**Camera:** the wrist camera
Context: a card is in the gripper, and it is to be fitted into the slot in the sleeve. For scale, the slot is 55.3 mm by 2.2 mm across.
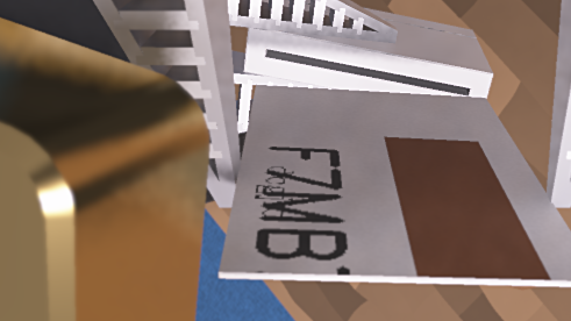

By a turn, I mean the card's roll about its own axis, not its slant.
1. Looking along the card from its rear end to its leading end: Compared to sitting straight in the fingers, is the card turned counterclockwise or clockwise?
clockwise

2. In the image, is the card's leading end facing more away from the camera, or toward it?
away

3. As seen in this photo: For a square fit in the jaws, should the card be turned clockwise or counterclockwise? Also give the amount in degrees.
5.0° counterclockwise
